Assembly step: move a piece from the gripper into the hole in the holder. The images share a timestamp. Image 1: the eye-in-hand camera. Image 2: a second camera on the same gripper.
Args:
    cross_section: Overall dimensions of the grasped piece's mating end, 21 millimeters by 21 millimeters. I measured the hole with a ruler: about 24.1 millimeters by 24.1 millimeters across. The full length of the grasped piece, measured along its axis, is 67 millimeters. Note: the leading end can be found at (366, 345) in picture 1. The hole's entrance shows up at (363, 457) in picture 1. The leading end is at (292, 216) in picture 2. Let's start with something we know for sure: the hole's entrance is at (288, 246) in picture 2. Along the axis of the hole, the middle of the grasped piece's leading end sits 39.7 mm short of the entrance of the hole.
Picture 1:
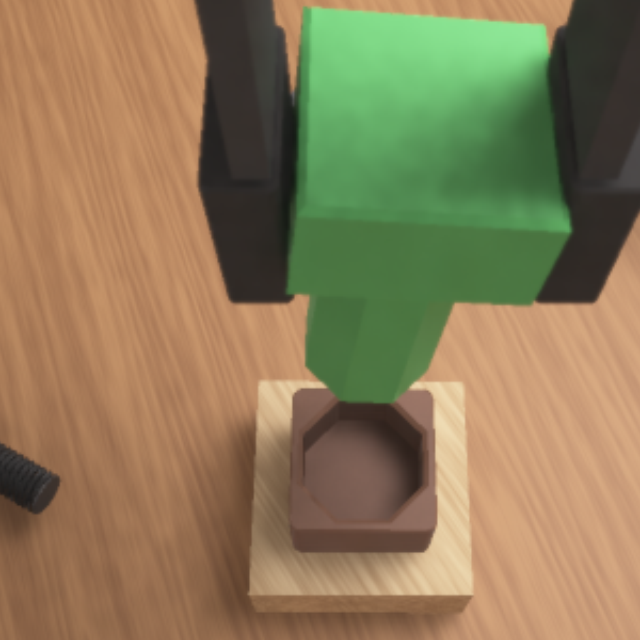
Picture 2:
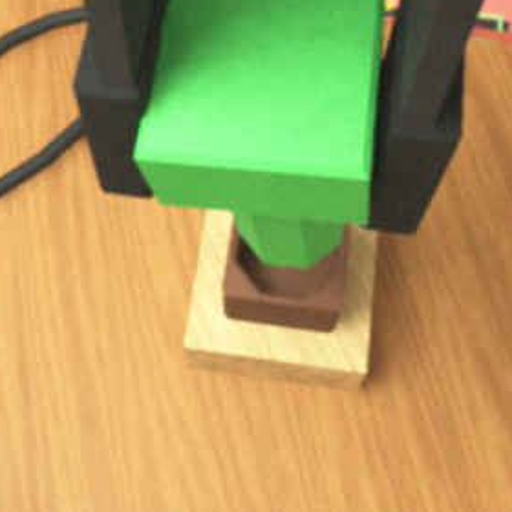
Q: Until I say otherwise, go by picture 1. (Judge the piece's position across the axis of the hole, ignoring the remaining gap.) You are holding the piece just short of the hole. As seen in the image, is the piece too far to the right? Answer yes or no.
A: No

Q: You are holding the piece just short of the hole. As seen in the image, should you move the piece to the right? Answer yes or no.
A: Yes

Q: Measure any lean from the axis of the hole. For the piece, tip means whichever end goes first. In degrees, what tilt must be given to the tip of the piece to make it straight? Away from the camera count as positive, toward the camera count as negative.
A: +4°

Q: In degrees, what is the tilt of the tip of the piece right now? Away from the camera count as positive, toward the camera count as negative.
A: -4°

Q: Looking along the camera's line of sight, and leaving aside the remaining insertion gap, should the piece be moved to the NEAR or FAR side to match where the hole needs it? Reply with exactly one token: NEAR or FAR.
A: NEAR

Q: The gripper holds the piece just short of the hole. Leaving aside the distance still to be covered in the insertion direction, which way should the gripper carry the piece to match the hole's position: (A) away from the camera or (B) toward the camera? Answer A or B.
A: B

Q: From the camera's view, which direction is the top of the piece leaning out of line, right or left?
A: Right

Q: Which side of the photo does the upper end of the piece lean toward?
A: The right.
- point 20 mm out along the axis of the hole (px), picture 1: (365, 427)
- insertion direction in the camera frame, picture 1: [-0.02, 0.48, 0.88]
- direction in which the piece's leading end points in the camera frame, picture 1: [-0.12, 0.53, 0.84]
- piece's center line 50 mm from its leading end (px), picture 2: (272, 111)
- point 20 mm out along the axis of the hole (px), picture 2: (291, 215)
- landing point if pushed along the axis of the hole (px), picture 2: (285, 278)
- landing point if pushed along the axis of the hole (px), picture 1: (361, 417)

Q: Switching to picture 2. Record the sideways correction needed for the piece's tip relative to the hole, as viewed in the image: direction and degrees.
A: Left, 6°

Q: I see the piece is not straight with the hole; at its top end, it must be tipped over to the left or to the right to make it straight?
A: It must be tipped to the right.

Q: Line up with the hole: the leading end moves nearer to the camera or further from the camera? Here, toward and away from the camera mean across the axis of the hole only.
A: further

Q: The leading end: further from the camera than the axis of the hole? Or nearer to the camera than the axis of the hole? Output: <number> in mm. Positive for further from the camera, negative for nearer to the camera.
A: -8

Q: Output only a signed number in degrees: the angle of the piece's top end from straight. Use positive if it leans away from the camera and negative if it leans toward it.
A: -4

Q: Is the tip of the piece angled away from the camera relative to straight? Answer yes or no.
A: yes
